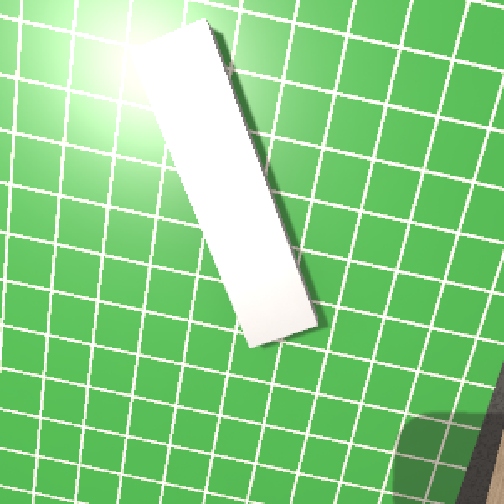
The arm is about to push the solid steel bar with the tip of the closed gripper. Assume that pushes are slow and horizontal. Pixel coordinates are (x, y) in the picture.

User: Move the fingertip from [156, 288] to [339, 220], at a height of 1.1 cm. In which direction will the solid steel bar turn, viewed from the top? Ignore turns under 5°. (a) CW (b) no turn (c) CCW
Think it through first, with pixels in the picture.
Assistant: In the picture, it goes mostly right.
The center of mass is at [231, 196].
The push's line passes below the center of mass.
Pushing right, below the center of mass, turns it counterclockwise.
Answer: c
